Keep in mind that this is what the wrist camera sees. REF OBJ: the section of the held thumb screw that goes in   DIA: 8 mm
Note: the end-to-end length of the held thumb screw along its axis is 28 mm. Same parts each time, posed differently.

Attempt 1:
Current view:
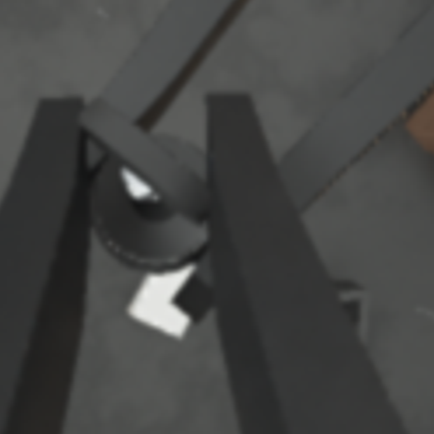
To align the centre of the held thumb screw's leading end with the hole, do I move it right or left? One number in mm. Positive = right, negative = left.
1.5

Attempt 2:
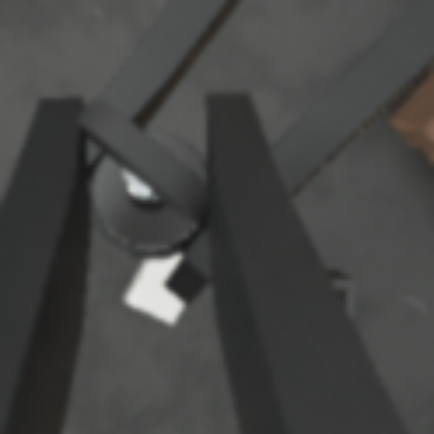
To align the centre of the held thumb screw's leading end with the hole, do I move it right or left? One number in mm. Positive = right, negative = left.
0.1

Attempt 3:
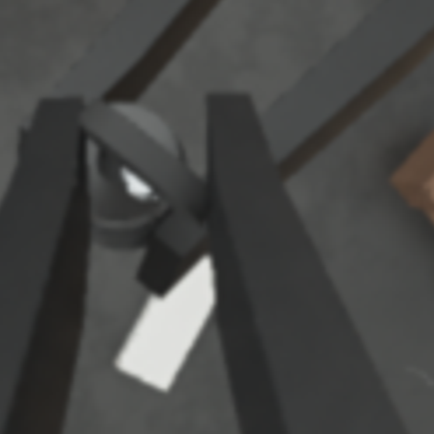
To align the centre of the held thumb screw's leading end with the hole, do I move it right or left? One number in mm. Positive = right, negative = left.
-5.3

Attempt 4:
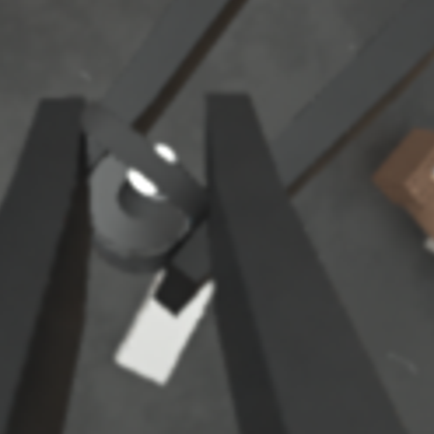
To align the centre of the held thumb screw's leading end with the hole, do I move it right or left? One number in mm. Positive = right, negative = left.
-4.0

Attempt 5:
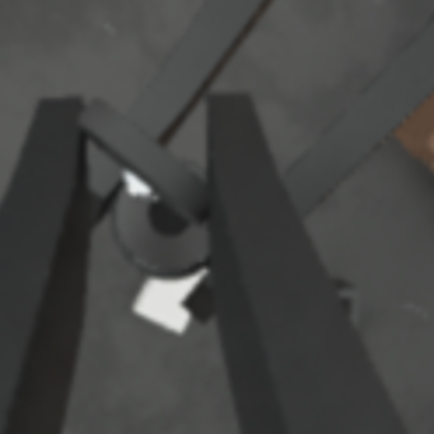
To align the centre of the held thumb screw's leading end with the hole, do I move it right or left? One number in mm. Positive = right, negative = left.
3.8

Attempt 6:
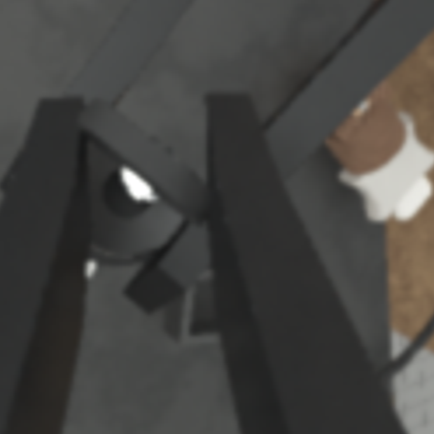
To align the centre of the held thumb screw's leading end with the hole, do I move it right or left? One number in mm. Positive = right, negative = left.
-3.0

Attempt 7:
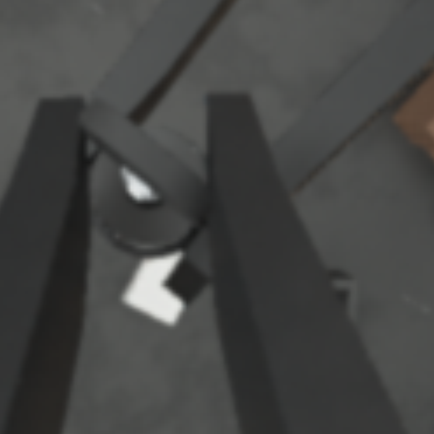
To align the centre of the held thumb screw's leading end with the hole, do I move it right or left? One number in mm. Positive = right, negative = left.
0.0

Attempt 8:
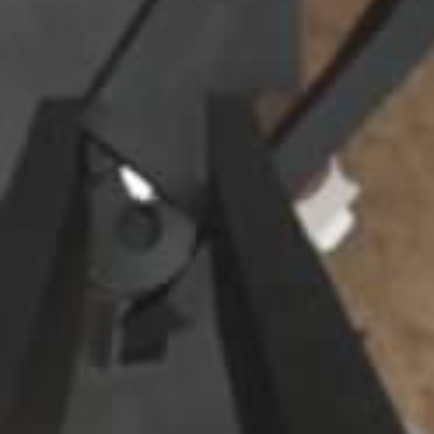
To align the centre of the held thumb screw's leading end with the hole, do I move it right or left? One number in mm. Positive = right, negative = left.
0.7
